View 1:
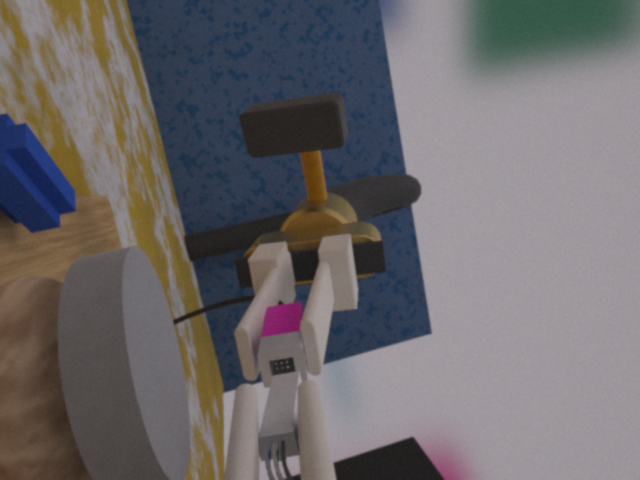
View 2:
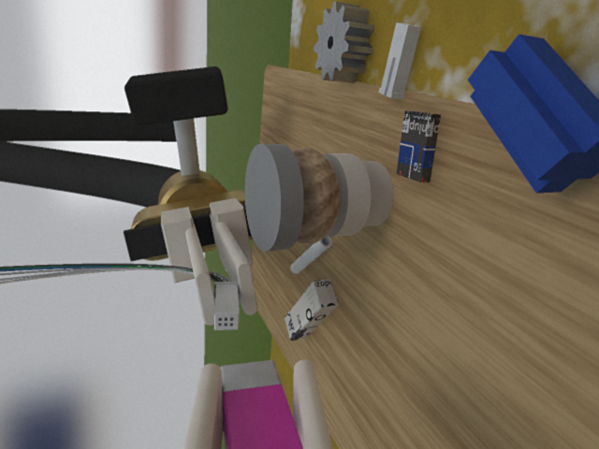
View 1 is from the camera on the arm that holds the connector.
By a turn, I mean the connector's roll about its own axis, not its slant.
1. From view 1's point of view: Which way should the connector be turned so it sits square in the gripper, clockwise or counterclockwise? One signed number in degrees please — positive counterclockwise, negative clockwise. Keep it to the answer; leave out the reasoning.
-12
